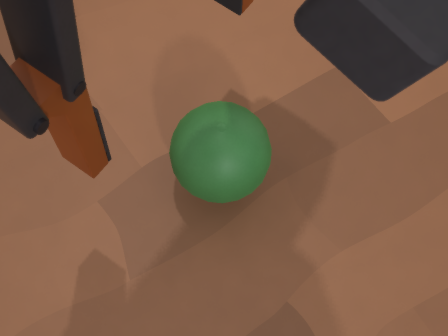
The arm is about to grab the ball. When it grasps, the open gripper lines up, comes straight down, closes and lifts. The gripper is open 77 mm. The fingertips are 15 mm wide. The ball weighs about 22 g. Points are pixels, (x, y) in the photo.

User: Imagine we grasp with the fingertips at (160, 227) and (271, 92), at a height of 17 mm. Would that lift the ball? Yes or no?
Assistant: Yes
